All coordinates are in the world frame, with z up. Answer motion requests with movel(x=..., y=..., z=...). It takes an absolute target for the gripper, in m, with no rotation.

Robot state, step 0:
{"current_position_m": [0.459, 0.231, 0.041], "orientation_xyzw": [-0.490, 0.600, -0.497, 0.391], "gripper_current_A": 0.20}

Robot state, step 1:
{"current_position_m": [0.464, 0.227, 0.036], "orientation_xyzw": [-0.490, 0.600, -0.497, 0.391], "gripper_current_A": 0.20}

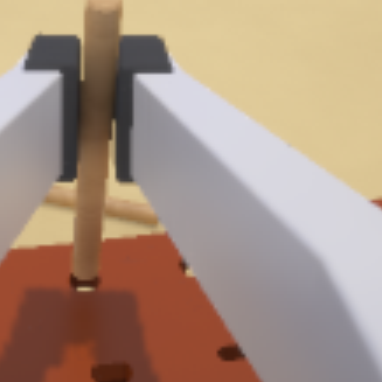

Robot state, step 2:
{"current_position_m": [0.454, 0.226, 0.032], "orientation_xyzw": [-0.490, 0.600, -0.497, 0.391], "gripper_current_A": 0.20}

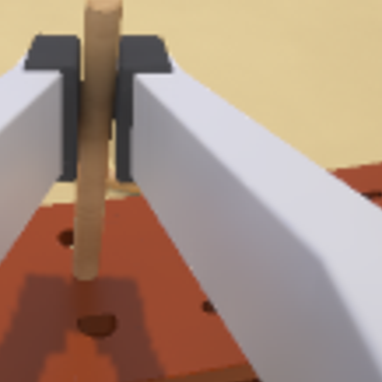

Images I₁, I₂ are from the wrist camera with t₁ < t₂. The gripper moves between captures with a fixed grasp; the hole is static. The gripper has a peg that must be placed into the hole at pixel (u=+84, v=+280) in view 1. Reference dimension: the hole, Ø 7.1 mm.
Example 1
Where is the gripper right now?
[0.454, 0.226, 0.032]
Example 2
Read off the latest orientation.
[-0.490, 0.600, -0.497, 0.391]
